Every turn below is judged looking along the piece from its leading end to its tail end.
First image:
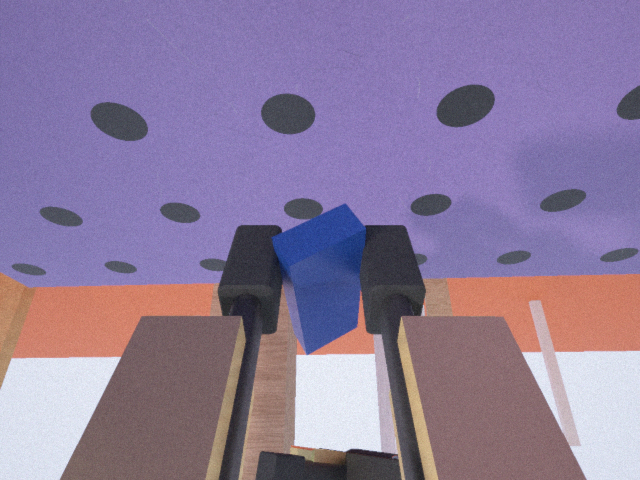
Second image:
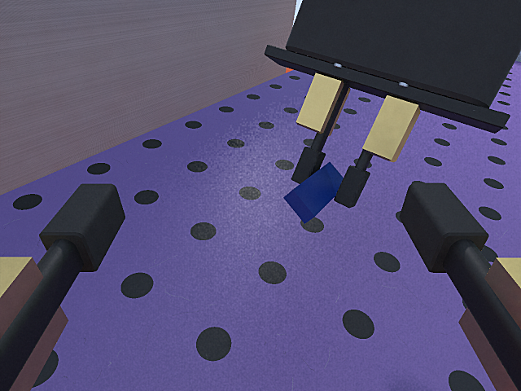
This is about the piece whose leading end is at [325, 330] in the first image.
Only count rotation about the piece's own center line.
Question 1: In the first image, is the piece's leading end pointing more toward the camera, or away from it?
away
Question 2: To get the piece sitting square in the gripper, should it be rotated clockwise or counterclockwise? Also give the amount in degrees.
counterclockwise, 29.7 deg
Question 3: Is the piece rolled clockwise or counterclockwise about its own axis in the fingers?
clockwise
